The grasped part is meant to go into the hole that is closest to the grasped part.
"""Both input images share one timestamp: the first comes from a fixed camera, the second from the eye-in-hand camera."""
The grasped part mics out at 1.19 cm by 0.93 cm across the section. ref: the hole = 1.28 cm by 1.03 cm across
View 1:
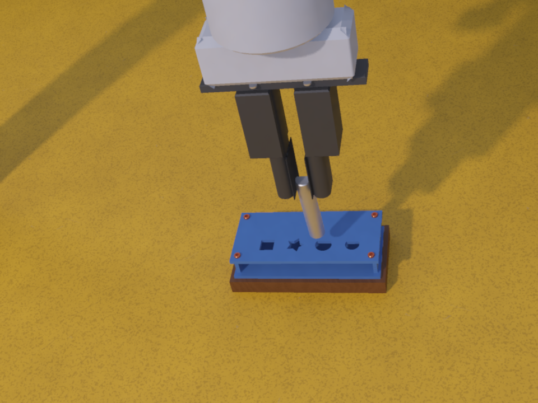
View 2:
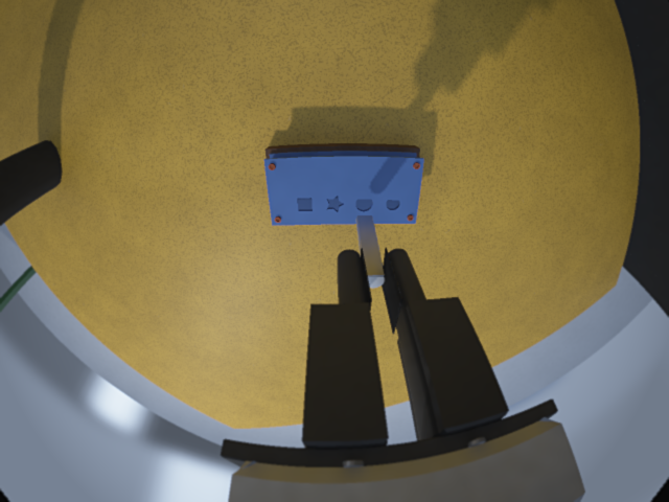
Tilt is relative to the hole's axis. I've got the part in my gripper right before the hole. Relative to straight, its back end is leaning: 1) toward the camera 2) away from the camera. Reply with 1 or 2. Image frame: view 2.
2
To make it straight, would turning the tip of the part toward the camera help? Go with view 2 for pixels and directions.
No
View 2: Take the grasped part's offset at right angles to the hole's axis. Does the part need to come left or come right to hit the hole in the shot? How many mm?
Right, 3 mm
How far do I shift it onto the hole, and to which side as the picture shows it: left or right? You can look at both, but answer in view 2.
3 mm to the right
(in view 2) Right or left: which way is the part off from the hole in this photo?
It's off to the left.
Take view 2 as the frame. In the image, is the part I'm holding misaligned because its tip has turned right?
Yes
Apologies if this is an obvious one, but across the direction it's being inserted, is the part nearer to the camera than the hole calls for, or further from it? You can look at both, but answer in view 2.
further
